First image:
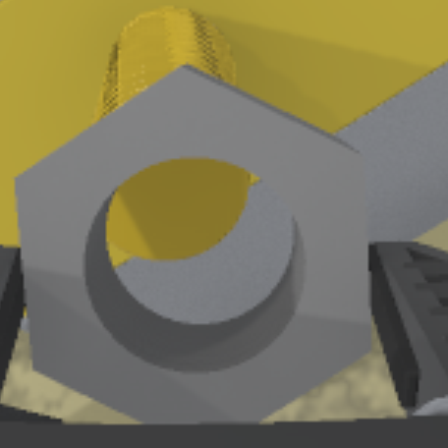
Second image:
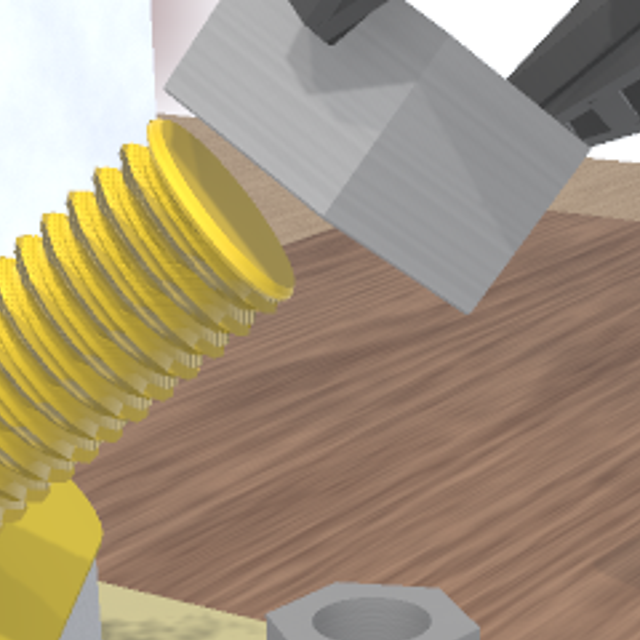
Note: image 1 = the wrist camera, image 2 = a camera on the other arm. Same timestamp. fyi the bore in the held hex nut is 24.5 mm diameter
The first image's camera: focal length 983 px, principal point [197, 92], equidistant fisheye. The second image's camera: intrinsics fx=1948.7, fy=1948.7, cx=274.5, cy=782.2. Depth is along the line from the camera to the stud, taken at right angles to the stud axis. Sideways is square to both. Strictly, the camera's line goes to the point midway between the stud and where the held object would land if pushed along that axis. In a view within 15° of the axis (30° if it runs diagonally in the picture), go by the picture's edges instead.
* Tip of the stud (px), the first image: [163, 189]
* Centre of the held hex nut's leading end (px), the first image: [199, 233]
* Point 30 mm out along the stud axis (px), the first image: [156, 304]
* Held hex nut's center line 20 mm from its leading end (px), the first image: [194, 267]
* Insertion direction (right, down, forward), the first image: [-0.01, -0.32, 0.95]
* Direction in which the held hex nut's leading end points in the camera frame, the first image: [0.03, -0.04, 1.00]
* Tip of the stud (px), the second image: [229, 204]
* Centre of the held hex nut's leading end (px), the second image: [315, 193]
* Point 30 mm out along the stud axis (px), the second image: [454, 13]
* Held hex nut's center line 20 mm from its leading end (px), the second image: [428, 30]
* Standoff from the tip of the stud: 7.4 mm
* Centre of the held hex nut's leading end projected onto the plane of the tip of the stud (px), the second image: [262, 237]
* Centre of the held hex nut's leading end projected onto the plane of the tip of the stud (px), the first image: [199, 209]
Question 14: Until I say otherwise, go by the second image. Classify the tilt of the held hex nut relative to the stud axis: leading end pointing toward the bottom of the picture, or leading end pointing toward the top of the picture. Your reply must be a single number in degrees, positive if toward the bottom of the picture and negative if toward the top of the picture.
+16
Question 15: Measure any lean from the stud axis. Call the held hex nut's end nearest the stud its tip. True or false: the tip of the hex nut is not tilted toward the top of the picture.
True
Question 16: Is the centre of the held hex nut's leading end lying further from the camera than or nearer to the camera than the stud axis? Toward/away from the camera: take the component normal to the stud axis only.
Further
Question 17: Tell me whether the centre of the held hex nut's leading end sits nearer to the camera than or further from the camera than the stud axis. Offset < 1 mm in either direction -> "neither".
Further
